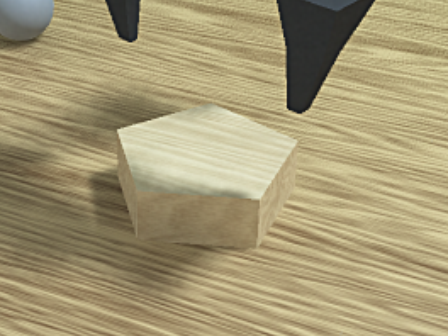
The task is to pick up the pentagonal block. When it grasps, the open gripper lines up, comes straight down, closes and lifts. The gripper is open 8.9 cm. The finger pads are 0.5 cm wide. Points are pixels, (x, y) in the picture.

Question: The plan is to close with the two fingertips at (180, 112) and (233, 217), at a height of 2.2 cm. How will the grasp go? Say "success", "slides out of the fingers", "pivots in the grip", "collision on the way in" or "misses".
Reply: success
